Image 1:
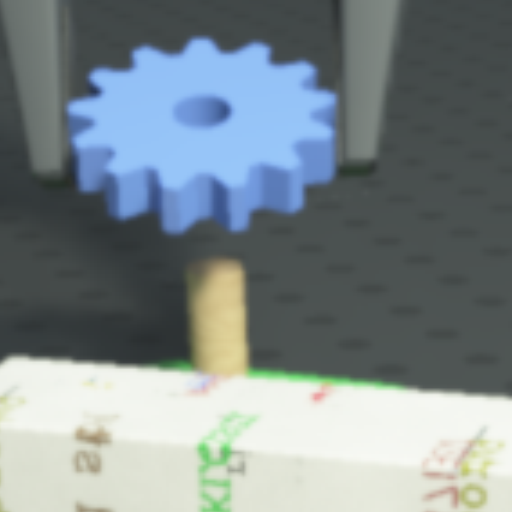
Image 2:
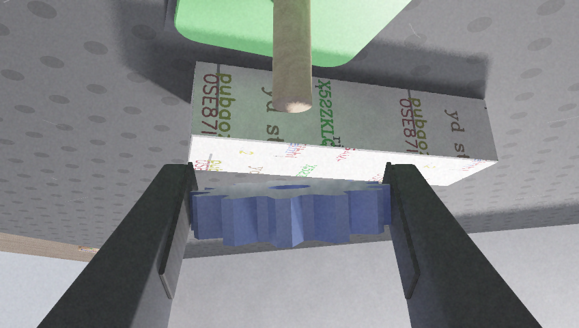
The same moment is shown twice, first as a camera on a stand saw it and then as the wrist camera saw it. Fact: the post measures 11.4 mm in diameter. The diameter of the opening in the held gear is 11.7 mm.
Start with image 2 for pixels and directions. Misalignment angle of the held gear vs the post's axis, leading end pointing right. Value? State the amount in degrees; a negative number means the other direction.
-2

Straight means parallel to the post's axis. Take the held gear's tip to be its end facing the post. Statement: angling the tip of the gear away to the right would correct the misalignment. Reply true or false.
true

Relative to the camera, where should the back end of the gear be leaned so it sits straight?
Toward the camera

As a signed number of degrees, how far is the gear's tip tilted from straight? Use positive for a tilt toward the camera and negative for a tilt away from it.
+18°

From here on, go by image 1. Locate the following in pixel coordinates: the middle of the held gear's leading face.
(203, 154)

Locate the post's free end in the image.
(214, 267)

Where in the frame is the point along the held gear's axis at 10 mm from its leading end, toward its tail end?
(202, 112)

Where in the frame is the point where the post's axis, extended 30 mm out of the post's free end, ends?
(206, 122)

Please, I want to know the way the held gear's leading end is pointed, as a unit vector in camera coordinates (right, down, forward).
[0.05, 0.74, 0.67]

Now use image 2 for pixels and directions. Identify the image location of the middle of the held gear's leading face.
(289, 186)

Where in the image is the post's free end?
(292, 104)

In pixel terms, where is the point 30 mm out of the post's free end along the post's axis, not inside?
(292, 209)

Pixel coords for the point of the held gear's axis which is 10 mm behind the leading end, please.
(290, 223)

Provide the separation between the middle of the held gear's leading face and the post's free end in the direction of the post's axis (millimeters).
24 mm

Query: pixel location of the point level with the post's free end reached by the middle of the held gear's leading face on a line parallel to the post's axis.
(289, 105)

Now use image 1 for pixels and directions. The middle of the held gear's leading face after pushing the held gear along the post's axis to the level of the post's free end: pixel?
(209, 268)
